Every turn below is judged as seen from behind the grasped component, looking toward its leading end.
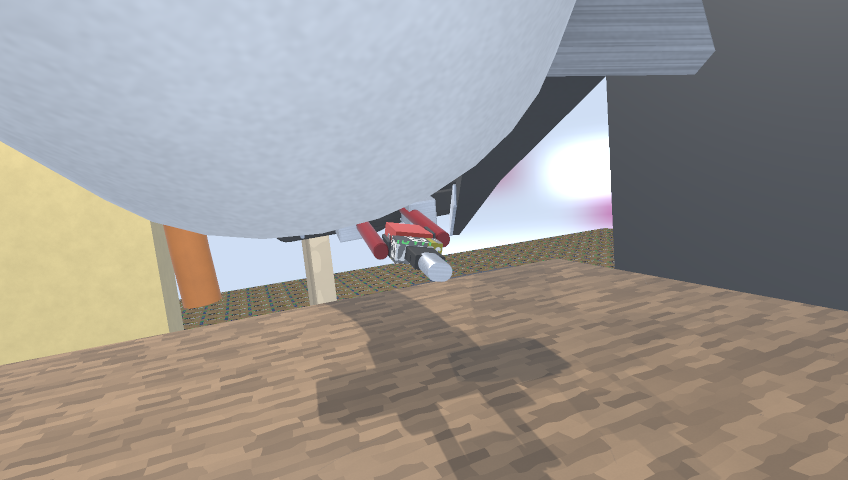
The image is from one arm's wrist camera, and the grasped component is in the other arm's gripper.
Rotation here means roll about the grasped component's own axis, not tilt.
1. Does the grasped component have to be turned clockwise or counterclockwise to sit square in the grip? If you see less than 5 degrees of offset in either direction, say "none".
Clockwise
